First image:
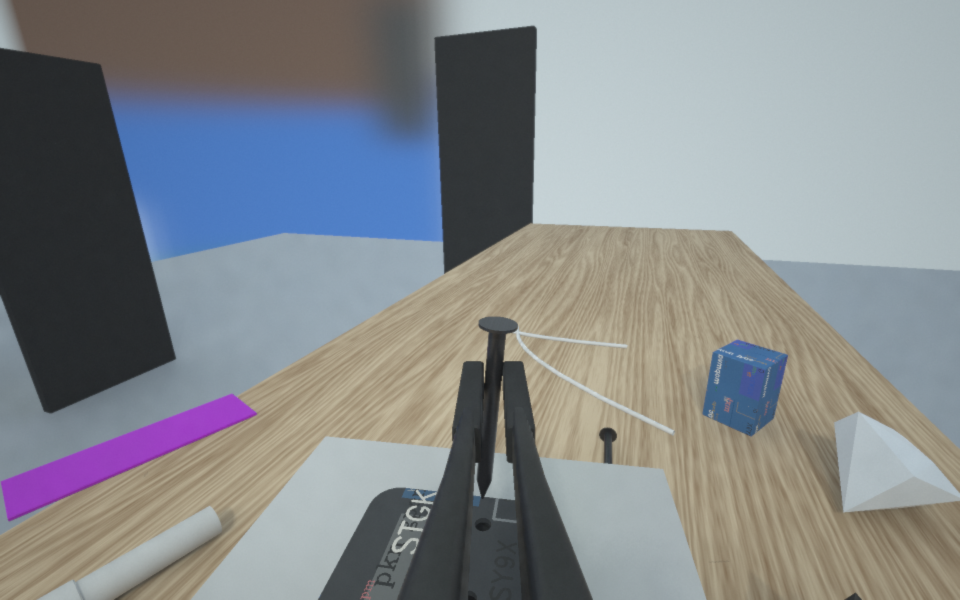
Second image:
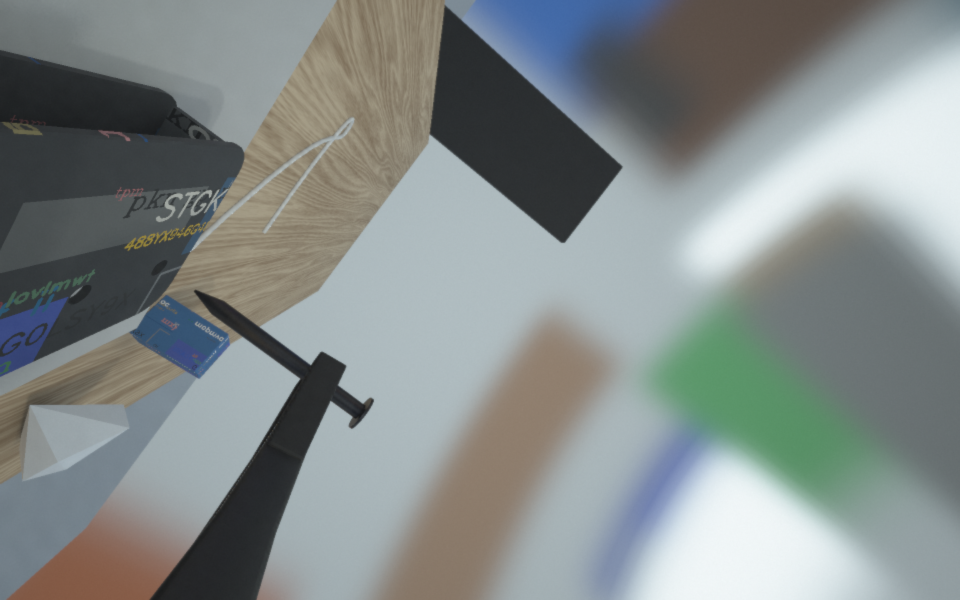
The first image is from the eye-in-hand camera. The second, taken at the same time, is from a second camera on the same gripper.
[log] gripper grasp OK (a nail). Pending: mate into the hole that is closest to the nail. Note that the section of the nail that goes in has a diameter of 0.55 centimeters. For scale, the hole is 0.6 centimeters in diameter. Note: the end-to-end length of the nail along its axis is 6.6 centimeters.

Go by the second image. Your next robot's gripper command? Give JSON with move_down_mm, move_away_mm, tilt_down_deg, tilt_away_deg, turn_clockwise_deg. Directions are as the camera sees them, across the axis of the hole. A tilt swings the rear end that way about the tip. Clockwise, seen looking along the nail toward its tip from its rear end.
{"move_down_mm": 0.0, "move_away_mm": 0.0, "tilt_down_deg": -3, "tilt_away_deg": -4, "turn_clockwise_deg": 0}
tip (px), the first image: [482, 498]
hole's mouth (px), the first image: [483, 524]
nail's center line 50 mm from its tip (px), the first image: [494, 370]
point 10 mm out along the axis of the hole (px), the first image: [482, 502]
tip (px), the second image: [194, 290]
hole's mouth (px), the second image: [159, 267]
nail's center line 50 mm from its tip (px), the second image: [325, 386]
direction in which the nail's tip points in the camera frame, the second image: [-0.73, -0.64, -0.24]
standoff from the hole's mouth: 11.7 mm
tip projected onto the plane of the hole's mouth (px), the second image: [159, 267]
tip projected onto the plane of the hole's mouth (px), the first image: [482, 524]
